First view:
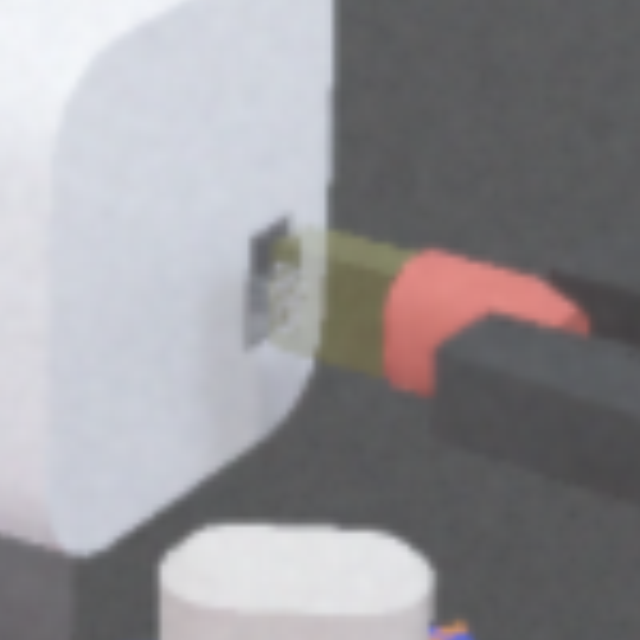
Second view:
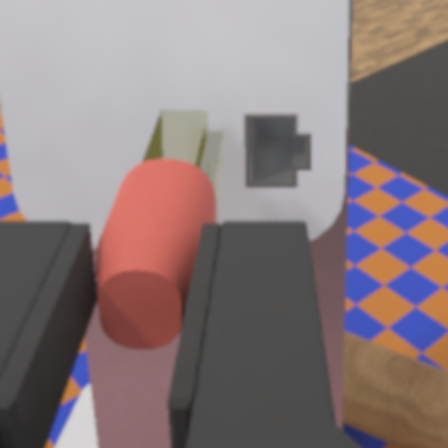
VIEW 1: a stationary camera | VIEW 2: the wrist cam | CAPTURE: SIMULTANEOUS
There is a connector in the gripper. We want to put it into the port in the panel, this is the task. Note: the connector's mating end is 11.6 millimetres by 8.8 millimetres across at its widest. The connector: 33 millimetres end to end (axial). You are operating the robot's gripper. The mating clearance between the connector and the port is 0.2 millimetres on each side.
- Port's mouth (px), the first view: (268, 281)
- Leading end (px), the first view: (285, 284)
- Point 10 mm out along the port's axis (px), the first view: (349, 304)
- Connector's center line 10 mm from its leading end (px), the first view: (368, 306)
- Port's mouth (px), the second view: (271, 151)
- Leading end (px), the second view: (185, 145)
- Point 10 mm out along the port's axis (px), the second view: (268, 187)
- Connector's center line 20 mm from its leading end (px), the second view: (162, 230)
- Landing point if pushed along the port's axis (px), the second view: (194, 114)
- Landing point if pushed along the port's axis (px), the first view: (209, 263)
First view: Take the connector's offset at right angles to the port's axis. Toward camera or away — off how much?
13.6 mm toward the camera.
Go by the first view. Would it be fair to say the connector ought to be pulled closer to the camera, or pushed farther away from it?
pushed
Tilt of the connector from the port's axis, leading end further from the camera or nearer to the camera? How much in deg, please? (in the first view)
0°
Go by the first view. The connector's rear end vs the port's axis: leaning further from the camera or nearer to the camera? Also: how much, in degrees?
0°
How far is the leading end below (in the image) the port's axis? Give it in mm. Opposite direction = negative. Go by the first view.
-0.2
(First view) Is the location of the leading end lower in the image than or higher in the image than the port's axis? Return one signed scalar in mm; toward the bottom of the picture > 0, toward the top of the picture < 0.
-0.2
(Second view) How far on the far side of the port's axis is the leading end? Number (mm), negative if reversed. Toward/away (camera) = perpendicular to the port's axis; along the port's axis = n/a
-4.5
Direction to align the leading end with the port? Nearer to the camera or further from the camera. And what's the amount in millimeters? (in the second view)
4.5 mm further
